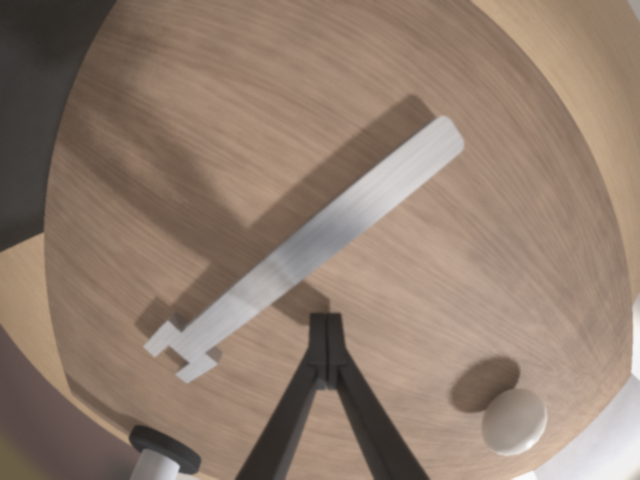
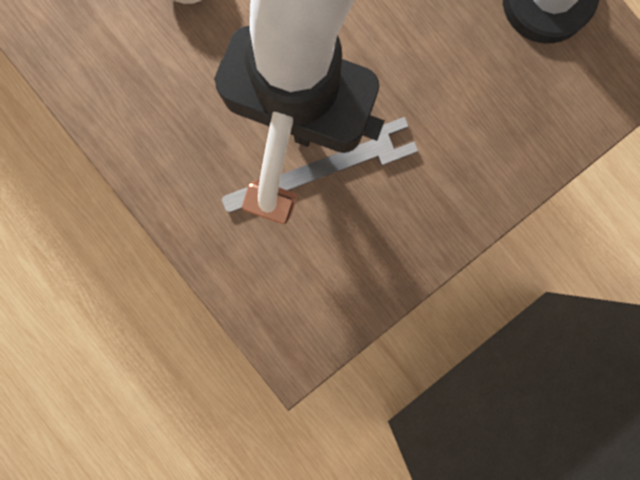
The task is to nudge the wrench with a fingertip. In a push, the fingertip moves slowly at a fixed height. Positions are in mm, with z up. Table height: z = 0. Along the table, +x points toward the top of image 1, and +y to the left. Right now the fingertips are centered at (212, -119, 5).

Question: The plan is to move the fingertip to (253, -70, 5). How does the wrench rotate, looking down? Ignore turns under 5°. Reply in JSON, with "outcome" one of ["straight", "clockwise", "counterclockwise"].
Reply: {"outcome": "counterclockwise"}
